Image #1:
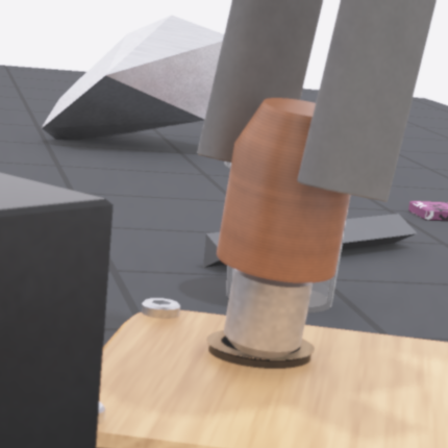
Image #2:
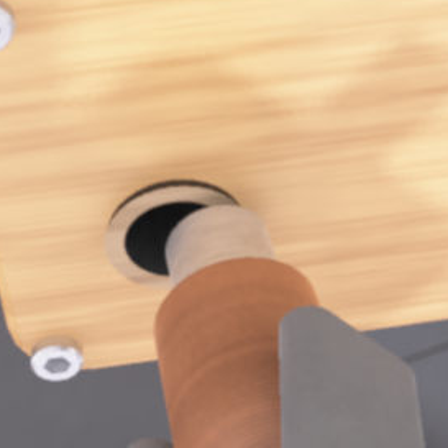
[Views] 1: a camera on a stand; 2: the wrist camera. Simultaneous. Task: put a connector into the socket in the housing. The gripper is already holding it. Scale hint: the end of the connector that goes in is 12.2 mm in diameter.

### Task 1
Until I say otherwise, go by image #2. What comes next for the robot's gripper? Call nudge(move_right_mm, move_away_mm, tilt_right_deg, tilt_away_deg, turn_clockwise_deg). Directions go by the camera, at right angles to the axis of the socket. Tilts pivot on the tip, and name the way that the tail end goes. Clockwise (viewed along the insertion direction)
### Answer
nudge(-4.4, 0.4, -4, 5, 0)
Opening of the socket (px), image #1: (260, 343)
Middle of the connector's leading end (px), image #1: (260, 347)
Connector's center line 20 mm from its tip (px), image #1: (282, 224)
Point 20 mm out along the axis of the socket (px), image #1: (272, 219)
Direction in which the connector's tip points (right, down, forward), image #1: [-0.17, 0.93, 0.32]
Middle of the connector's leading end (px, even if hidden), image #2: (215, 235)
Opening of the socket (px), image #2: (177, 239)
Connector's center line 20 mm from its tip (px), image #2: (247, 362)
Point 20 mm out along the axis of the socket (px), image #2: (193, 378)
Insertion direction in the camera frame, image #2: [-0.12, -0.58, 0.80]
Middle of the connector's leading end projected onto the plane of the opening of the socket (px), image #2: (214, 232)
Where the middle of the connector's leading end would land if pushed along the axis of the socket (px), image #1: (260, 351)
